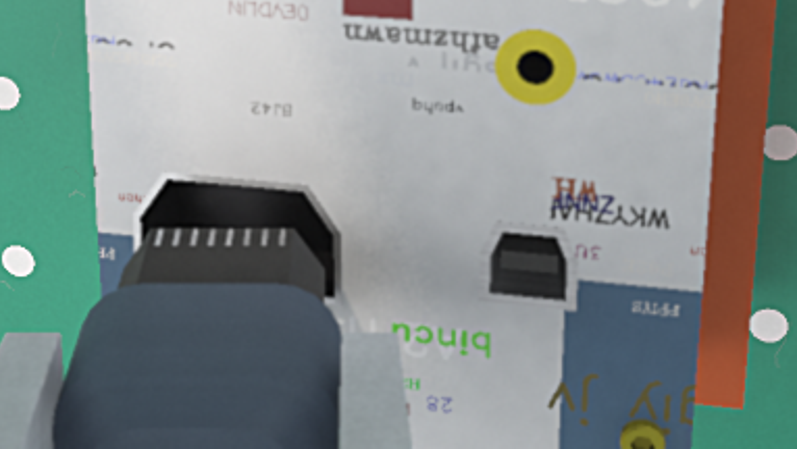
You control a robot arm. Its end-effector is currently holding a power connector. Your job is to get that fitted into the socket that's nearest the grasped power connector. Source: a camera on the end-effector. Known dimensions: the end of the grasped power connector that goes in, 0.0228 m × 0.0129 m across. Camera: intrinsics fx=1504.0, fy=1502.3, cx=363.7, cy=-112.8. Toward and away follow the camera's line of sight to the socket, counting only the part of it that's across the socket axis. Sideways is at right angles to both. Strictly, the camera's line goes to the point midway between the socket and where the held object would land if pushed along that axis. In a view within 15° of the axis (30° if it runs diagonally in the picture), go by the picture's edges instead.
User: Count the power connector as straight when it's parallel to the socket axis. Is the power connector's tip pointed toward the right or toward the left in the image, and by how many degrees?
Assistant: Toward the left, 10°
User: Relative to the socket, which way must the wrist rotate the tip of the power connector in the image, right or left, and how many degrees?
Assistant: Right, 10 degrees
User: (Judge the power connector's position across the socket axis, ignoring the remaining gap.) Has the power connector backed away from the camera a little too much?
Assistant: Yes
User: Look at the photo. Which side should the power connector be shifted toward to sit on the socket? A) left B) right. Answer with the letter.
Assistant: A
